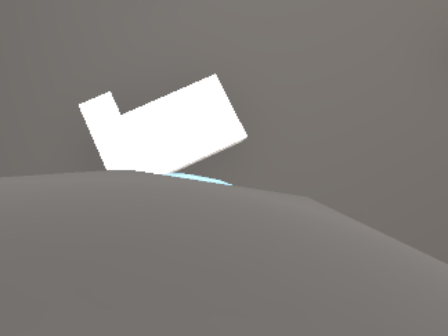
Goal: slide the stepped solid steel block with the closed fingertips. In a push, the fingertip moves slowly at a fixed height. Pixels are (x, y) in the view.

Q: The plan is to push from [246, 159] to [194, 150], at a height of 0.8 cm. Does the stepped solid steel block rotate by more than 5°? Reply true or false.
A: true
